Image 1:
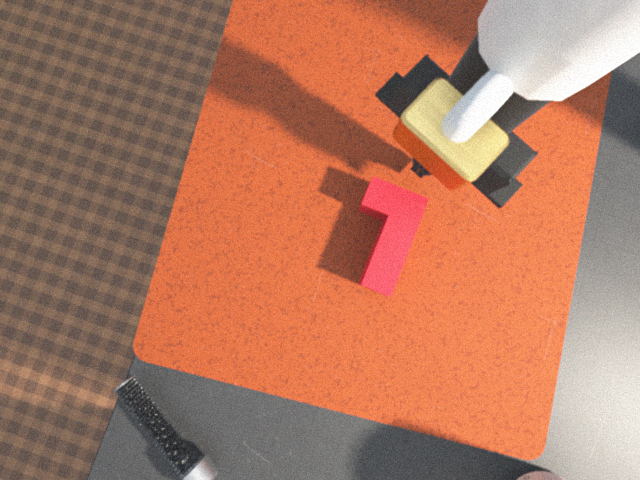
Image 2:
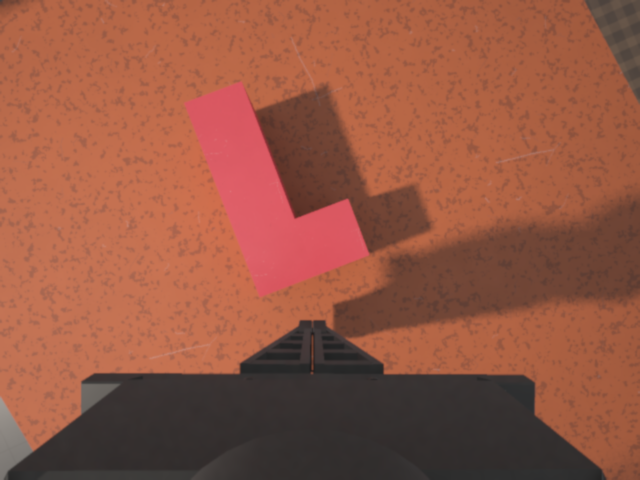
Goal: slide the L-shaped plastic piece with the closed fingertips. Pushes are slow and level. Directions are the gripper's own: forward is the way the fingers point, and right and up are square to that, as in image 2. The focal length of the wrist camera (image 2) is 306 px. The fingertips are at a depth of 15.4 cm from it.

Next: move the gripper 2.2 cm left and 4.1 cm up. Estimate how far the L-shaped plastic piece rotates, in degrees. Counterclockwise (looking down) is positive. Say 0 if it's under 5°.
-16
